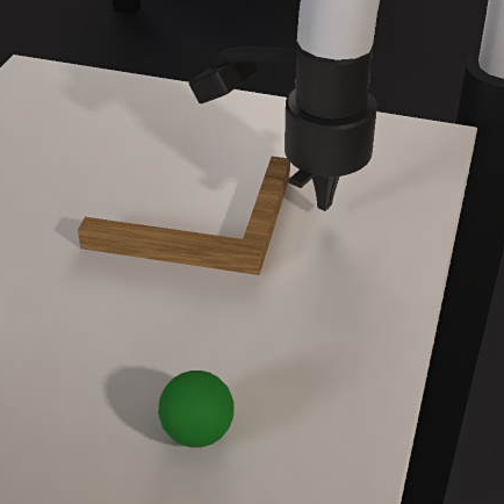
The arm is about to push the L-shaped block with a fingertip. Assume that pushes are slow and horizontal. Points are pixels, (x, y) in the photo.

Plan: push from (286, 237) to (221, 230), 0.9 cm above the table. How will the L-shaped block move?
It slides along with almost no turn.
